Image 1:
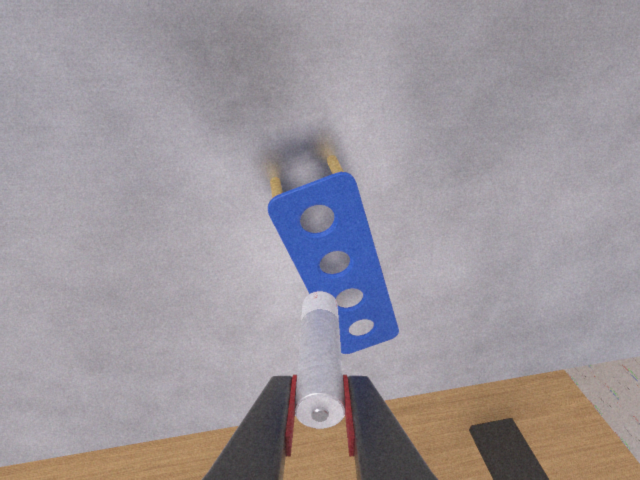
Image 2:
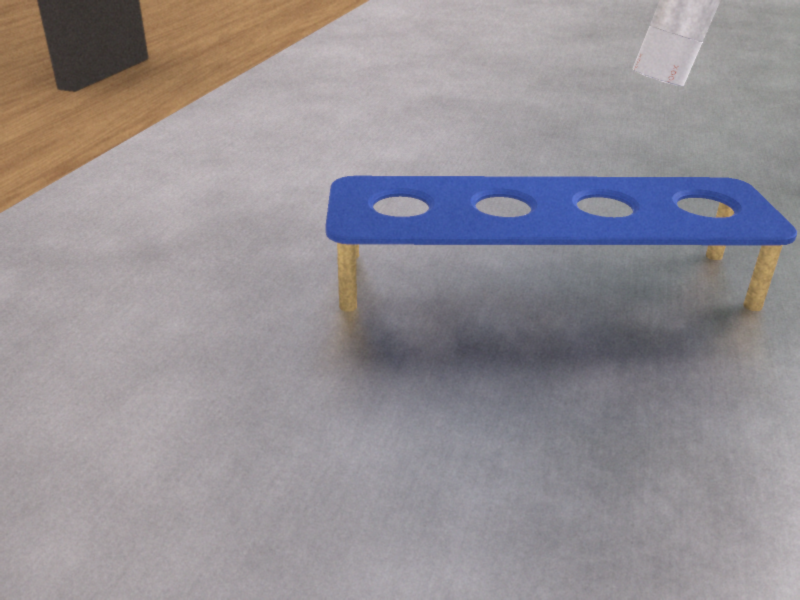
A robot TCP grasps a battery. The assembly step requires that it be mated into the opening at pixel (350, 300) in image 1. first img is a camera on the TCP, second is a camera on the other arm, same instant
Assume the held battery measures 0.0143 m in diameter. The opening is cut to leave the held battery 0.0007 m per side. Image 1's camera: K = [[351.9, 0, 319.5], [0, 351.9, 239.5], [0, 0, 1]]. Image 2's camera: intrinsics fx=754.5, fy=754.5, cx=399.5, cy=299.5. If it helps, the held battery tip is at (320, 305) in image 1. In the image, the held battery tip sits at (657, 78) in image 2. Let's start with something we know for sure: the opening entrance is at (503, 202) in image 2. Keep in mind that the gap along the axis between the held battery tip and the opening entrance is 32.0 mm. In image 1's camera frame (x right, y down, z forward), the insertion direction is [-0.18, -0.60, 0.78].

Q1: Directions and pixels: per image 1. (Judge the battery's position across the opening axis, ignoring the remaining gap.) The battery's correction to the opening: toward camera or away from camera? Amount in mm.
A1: Away from camera, 39 mm.
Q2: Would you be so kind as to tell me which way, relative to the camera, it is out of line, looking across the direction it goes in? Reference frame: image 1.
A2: Toward the camera
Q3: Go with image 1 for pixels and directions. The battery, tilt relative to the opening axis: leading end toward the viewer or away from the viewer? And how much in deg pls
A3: Away, 14°
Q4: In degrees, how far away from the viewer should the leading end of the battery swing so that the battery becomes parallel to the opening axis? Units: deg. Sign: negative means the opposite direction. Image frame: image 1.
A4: -14
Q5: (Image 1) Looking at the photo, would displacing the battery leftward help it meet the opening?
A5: No
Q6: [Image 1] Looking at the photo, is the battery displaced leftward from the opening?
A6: Yes
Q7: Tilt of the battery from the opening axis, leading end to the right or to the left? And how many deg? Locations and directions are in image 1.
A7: Right, 7°
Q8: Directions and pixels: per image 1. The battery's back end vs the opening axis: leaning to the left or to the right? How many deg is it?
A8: Left, 7°
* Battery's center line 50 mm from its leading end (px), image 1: (320, 412)
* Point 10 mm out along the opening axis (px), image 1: (354, 314)
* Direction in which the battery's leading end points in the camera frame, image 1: [0.00, -0.43, 0.90]
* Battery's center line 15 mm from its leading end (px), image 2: (681, 21)
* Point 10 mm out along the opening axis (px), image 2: (507, 168)
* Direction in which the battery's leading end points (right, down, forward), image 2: [-0.27, 0.86, 0.43]
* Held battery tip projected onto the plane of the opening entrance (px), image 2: (635, 187)
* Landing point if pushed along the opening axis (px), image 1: (308, 255)
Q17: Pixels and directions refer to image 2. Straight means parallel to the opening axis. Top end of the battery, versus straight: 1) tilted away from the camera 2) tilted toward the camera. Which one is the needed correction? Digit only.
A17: 2
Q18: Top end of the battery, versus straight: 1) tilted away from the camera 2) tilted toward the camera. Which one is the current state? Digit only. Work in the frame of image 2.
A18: 1
